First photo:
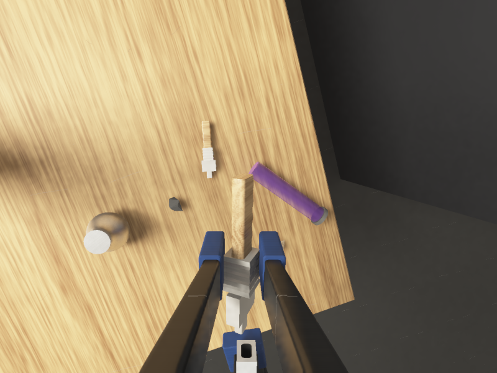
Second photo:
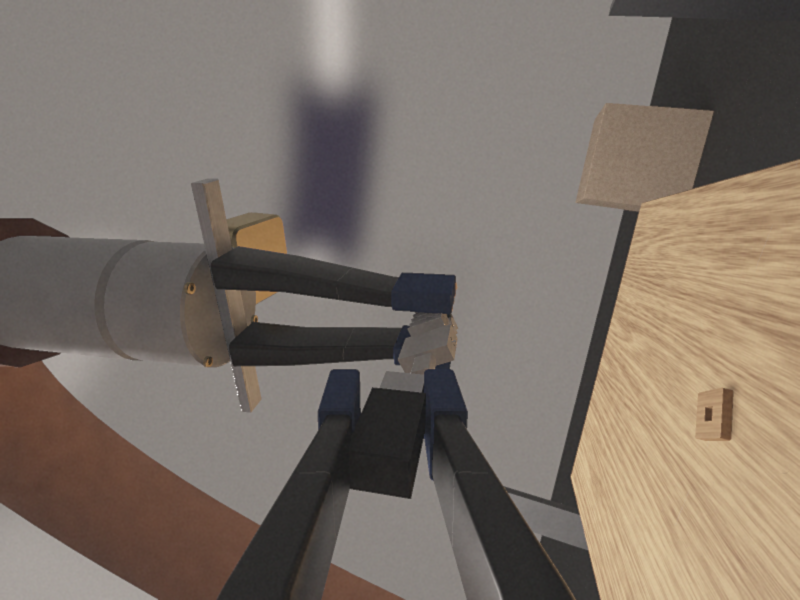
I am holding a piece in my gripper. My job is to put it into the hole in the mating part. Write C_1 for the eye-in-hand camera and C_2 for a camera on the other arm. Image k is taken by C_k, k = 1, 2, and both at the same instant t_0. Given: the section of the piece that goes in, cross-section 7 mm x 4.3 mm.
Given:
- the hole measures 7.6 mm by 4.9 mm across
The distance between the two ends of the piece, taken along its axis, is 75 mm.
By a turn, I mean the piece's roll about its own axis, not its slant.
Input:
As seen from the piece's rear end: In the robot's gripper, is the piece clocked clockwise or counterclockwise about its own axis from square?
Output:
clockwise

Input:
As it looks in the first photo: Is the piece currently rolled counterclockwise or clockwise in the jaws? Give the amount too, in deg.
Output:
24° clockwise

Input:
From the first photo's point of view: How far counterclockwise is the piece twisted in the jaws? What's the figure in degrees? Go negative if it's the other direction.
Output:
-24
